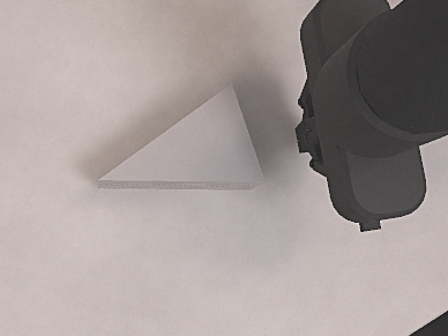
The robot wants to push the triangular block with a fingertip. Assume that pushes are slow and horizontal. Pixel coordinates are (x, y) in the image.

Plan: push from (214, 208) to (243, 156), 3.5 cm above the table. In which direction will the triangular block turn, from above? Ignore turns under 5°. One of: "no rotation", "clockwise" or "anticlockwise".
anticlockwise
